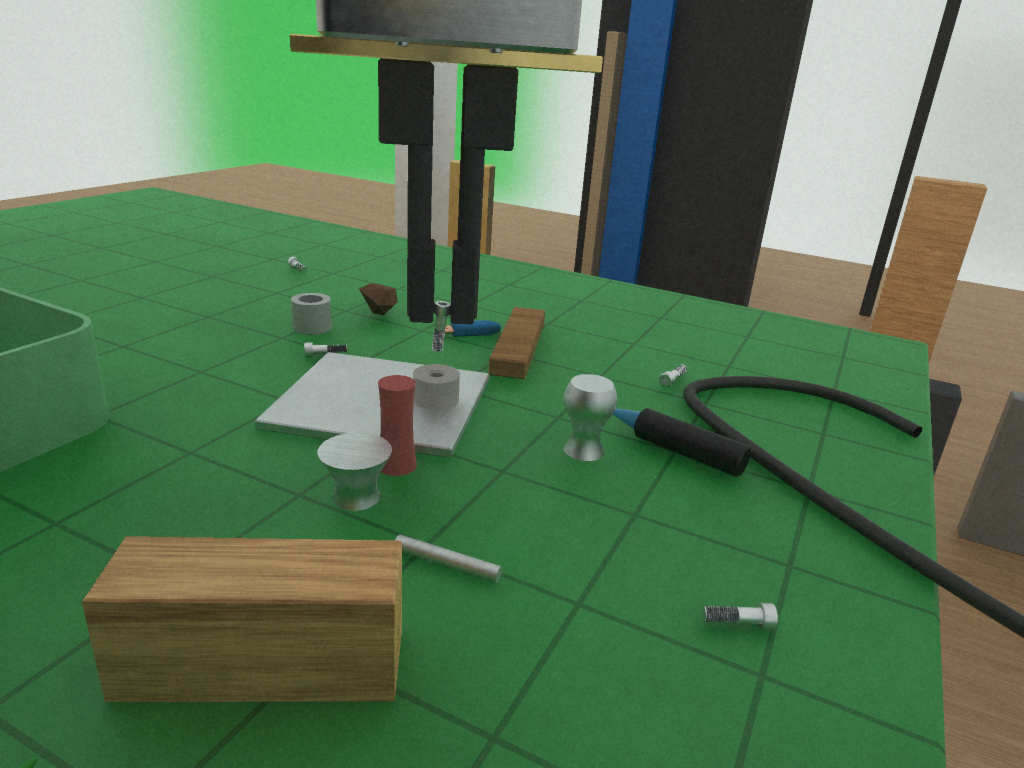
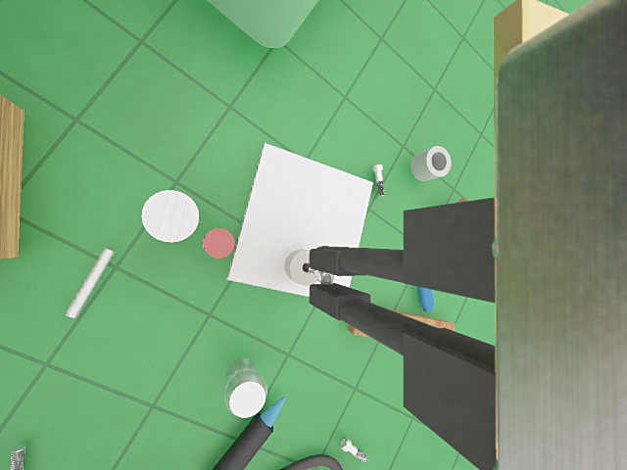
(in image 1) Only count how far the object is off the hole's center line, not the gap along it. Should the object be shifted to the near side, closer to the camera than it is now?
No
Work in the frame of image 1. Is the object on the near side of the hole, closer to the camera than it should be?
Yes
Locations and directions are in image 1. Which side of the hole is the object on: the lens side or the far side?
the lens side
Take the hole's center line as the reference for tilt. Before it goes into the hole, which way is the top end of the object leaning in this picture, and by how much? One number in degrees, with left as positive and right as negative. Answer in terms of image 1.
-5.1°
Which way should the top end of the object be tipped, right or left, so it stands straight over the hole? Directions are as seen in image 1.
It should be tipped left.
